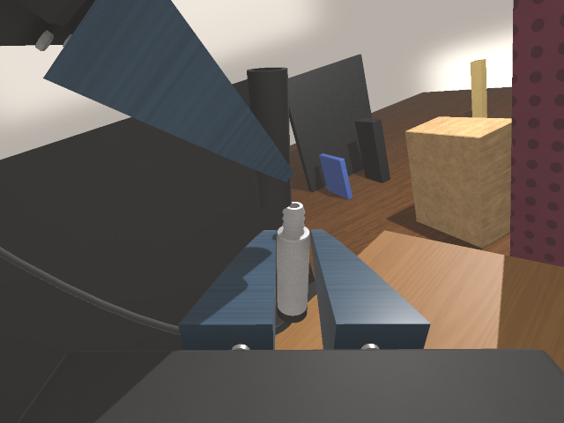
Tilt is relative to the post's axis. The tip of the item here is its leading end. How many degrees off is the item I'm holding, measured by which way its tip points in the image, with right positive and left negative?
2°
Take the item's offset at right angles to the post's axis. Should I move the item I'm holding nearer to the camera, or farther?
I should move it farther.
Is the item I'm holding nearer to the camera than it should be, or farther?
It's nearer than it should be.
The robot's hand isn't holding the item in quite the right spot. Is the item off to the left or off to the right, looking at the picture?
It's off to the left.
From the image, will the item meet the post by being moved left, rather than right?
No
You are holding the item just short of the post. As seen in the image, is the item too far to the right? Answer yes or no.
No
